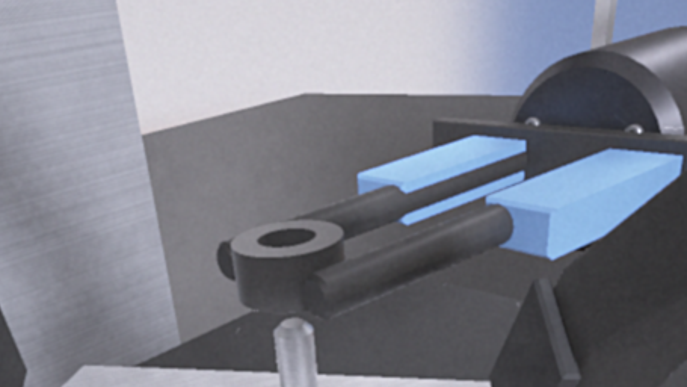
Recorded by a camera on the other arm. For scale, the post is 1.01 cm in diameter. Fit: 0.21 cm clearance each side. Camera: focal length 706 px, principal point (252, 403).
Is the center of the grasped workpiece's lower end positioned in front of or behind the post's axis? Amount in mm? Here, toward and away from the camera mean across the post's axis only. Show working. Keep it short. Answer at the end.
Lower end at (292, 291), post at (292, 323)
Gap along the axis ≈ 8.7 mm
Pushed straight on, it lands at (295, 323)
Its miss has a component of 0.8 px toward the viewer
Scale that way ≈ 1.6 px/mm
Offset = 0.8 / 1.6 = 0.5 mm
=> In front, 0.5 mm

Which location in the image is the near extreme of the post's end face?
(293, 328)

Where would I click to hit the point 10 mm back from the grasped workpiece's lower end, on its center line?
(288, 252)

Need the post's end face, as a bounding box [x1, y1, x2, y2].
[281, 318, 304, 328]

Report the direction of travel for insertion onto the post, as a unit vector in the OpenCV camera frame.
[0.12, 0.86, 0.50]

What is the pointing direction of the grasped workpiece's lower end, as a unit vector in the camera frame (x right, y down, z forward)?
[0.12, 0.86, 0.50]

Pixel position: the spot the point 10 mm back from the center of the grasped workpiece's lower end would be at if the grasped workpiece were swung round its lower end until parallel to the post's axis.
(288, 252)

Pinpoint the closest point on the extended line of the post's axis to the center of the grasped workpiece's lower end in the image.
(289, 291)

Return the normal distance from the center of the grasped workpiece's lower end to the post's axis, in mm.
0.8 mm
